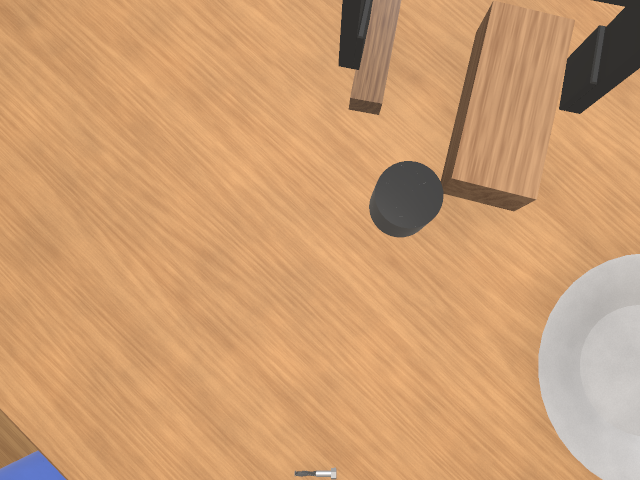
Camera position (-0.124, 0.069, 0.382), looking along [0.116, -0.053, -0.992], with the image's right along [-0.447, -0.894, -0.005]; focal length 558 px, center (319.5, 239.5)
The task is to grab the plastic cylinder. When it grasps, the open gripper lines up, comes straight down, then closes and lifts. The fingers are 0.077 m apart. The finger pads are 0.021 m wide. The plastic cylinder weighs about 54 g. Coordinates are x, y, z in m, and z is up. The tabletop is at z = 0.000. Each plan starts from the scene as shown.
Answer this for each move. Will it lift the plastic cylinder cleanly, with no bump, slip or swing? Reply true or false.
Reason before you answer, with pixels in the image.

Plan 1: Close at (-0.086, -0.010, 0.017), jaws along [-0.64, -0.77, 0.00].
Open fingertips: (346, 193) and (460, 219)
Their height above the table: 0.017 m
Way in: clear.
The fingers overlap it by 0.026 m from their tips.
Width at the pads: 0.041 m
Once gripped, the pads press on it head-on.
Weight: about 54 g
Center of mass: (404, 201), 0.002 m horizontally from the middle of where it's gripped
The pads can hold that.
Answer: true

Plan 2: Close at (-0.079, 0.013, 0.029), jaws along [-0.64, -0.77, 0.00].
Open fingertips: (311, 195) and (428, 221)
Their height above the table: 0.029 m
Way in: a finger hits the plastic cylinder at (433, 218).
Answer: false
